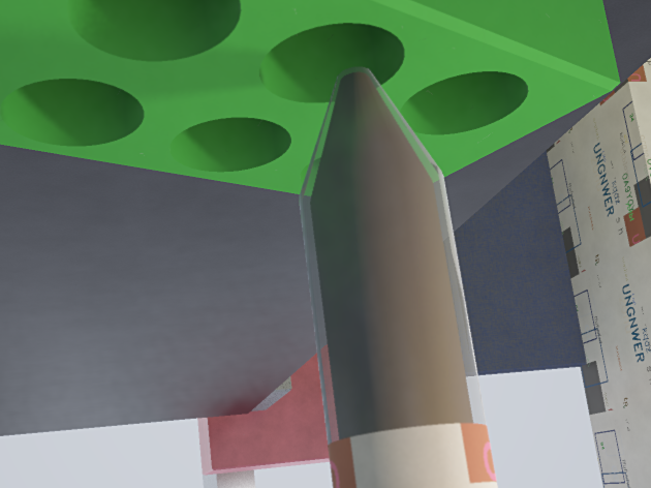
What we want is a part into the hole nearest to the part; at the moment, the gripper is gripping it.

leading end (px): (354, 76)
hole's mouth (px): (331, 66)
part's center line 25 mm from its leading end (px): (372, 201)
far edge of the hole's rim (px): (337, 101)
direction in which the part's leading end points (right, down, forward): [-0.10, -0.96, 0.25]
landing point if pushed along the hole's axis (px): (352, 68)

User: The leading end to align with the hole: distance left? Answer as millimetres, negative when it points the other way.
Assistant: 3.8

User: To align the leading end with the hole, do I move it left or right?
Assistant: left

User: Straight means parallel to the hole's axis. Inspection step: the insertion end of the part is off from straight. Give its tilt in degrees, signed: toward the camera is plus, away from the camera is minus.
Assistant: -3°

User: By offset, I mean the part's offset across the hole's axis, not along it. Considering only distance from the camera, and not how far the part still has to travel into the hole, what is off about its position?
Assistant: It is too far from the camera

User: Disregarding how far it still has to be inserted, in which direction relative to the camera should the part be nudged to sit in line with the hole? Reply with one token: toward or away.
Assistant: toward
